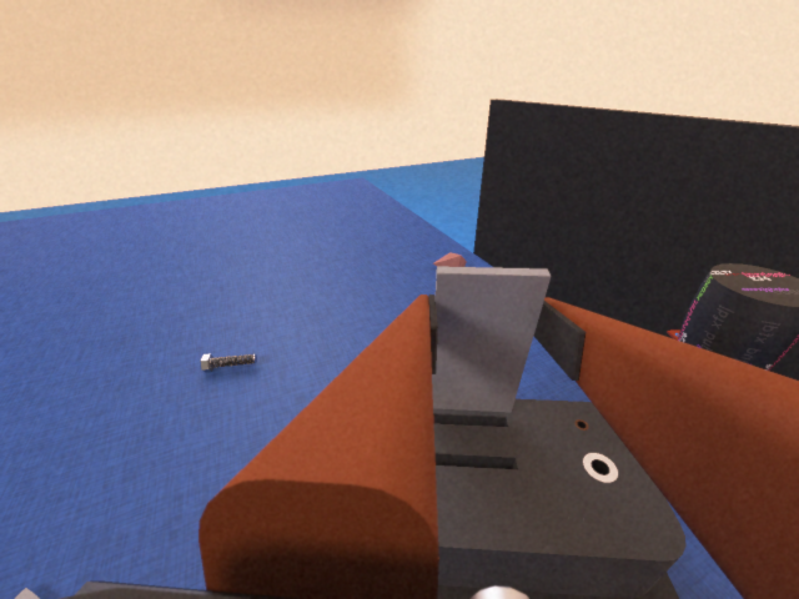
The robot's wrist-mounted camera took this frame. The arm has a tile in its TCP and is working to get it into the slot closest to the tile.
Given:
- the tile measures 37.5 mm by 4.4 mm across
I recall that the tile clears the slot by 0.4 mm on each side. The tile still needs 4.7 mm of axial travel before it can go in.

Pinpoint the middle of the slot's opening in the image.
(465, 419)
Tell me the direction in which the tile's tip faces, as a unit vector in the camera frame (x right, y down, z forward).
[0.02, 0.79, 0.61]
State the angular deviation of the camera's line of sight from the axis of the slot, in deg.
39
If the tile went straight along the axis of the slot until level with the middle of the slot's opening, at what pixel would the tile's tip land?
(468, 413)
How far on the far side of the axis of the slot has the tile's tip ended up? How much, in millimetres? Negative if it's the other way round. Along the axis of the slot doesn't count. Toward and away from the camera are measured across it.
4.1
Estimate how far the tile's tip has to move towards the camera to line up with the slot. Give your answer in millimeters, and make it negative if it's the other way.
4.1
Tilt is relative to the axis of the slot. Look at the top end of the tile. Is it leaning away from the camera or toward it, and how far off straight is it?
Toward the camera, 5 degrees
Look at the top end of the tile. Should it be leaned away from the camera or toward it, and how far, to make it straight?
Away from the camera, 5 degrees
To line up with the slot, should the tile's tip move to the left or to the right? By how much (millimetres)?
1.0 mm left
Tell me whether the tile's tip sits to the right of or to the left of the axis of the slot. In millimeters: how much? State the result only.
1.0 mm right
